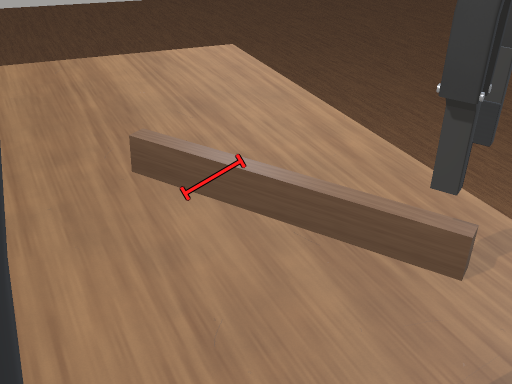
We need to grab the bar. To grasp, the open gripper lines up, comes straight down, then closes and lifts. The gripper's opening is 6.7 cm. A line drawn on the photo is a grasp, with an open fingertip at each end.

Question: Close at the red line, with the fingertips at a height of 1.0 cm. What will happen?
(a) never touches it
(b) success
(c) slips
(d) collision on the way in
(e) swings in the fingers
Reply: b
